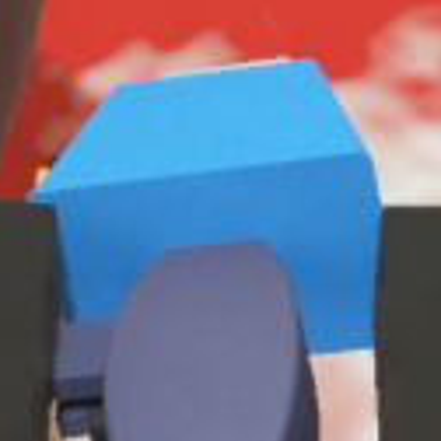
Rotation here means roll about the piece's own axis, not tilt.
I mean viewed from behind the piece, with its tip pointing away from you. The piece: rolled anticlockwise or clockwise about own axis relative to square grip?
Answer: Anticlockwise
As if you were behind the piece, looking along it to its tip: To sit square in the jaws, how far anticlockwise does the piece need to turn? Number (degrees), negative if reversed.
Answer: -11
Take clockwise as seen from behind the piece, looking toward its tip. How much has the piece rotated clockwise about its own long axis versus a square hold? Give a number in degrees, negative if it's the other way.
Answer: -11
